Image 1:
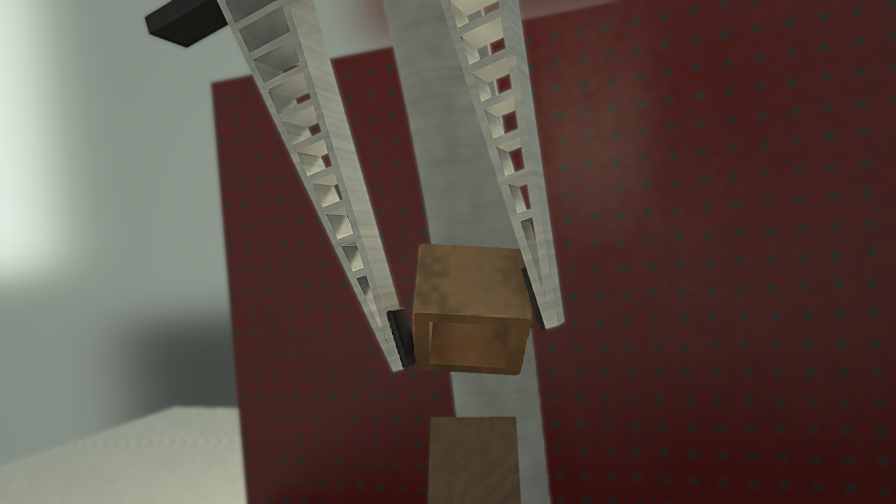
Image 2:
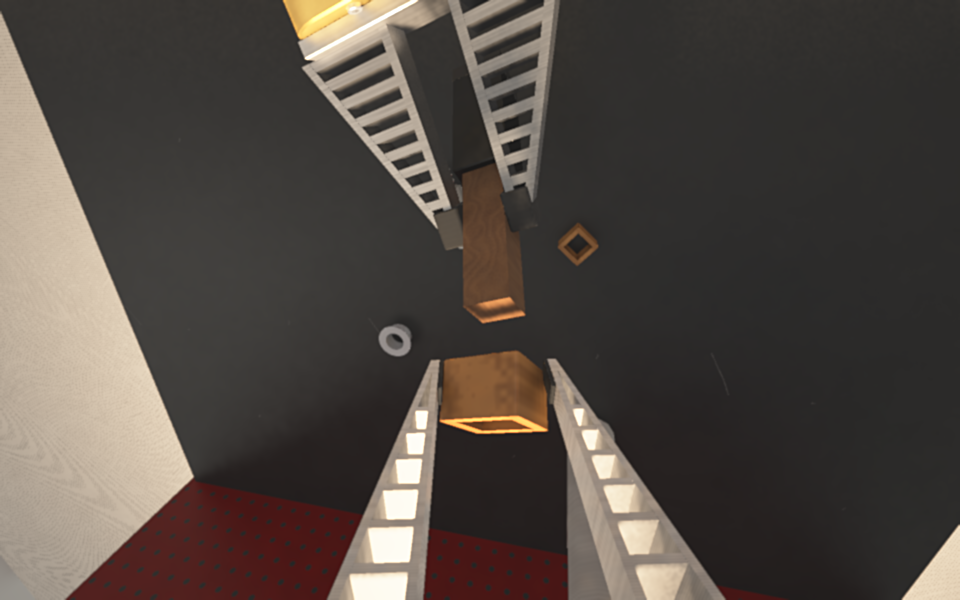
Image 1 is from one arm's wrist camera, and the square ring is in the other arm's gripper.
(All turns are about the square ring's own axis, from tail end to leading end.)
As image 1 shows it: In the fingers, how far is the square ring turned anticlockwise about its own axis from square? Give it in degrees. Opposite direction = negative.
-29
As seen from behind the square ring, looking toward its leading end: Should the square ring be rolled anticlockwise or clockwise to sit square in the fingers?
Clockwise
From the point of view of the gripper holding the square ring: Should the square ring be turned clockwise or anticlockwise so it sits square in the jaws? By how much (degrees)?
Clockwise, 29 degrees
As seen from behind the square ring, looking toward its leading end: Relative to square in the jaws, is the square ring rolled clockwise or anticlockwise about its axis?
Anticlockwise
